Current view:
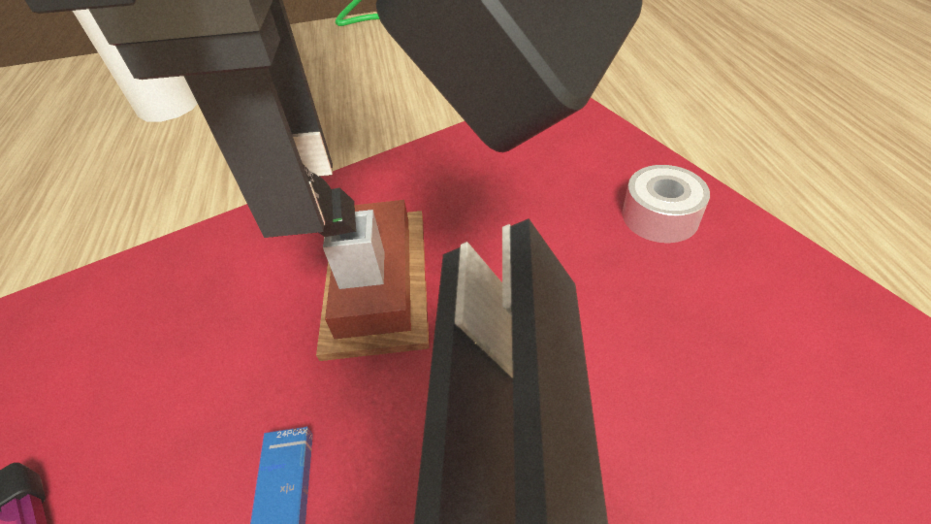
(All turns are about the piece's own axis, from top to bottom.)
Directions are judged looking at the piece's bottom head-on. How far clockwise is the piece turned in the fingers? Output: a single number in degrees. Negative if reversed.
-4
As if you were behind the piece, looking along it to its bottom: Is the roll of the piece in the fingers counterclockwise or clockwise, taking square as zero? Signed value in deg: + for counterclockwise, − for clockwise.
-4
